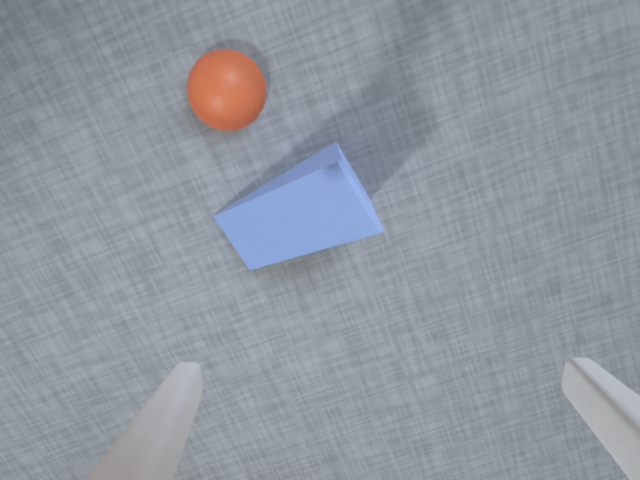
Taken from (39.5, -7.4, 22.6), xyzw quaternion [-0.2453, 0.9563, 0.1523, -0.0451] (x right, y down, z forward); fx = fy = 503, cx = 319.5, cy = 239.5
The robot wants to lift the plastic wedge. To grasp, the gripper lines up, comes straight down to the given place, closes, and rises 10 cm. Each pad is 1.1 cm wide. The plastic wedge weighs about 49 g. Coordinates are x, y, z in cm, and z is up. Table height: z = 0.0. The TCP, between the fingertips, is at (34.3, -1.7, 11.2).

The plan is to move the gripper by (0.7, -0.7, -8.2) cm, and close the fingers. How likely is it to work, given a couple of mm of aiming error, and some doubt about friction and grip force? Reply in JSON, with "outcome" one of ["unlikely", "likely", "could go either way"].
{"outcome": "unlikely"}
